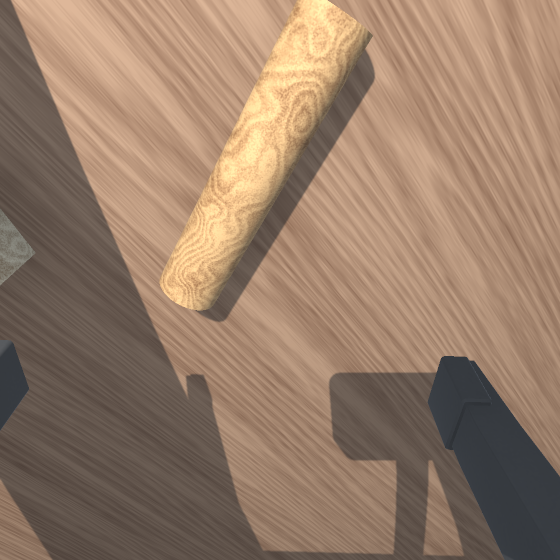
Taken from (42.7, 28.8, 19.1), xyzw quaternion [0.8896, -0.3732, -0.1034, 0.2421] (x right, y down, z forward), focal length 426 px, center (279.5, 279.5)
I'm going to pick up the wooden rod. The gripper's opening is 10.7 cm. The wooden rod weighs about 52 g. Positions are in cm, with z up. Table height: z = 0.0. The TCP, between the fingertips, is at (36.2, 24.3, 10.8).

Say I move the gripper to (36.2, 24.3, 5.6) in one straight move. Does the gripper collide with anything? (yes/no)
no

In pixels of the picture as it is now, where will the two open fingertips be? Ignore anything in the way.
(97, 267) and (389, 279)

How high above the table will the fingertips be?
5.6 cm

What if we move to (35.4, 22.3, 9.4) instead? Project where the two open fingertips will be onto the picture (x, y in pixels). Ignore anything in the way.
(91, 385) and (434, 397)
